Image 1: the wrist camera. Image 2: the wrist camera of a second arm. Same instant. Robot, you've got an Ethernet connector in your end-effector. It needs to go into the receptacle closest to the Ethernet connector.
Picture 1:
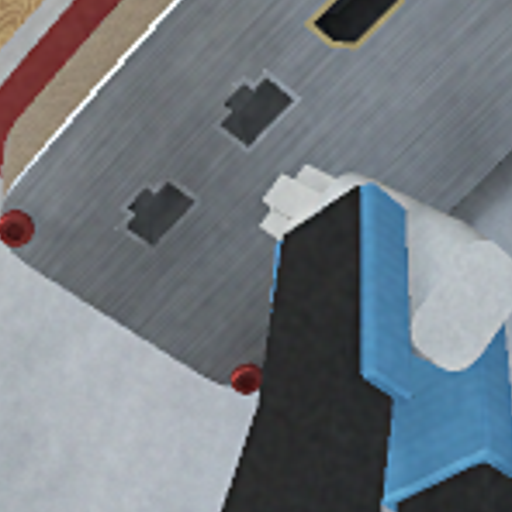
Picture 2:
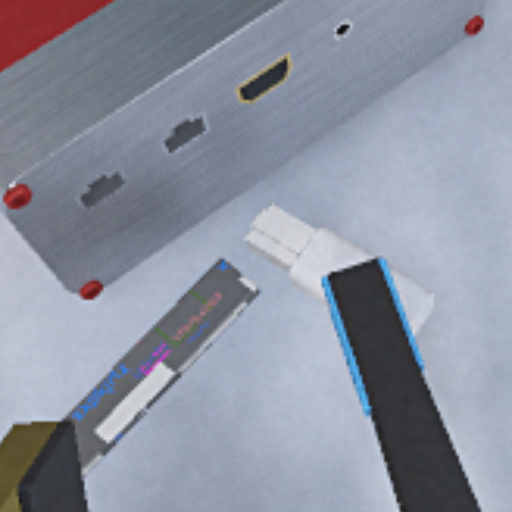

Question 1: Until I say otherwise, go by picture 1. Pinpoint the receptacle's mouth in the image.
[257, 112]
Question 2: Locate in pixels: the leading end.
[297, 206]
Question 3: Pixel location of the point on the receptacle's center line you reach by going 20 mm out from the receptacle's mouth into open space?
[277, 162]
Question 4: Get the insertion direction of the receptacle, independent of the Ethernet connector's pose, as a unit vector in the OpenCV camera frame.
[-0.26, -0.54, 0.80]
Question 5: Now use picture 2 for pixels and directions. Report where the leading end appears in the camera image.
[259, 226]
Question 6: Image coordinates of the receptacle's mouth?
[185, 134]
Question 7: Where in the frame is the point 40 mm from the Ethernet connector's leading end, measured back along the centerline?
[389, 304]
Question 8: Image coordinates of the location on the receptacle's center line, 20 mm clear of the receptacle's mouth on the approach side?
[228, 187]
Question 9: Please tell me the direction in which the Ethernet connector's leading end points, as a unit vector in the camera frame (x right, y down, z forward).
[-0.84, -0.50, 0.20]
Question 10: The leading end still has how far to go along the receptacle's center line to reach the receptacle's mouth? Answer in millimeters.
34 mm
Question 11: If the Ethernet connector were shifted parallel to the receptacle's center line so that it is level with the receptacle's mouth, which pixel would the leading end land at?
[185, 137]
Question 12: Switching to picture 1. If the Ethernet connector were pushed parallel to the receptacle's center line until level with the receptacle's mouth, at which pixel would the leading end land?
[260, 115]
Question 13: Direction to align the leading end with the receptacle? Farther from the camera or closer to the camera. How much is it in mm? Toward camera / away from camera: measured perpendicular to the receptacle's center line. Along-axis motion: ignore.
closer, 1 mm
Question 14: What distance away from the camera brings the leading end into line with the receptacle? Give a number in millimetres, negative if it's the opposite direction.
-1
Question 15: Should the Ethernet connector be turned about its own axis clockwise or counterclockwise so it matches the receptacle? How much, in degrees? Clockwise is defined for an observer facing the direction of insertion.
0°
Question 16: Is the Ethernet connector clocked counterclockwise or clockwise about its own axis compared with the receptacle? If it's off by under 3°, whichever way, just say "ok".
ok
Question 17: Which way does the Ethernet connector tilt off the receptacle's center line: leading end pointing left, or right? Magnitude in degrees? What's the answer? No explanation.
left, 16°
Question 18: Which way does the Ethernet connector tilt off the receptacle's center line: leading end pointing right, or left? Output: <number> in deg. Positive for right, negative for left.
-16
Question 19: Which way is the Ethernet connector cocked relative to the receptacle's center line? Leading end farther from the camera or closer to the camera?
farther
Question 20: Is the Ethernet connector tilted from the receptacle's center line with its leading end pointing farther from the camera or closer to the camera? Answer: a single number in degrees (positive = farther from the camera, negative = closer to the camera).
8
